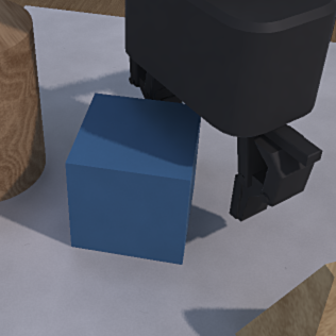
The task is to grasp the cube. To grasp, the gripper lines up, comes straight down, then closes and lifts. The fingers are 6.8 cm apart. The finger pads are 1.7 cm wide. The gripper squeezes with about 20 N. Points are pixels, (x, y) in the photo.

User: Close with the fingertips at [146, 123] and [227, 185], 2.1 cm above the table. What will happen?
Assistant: A finger catches its edge, and pushes it aside.
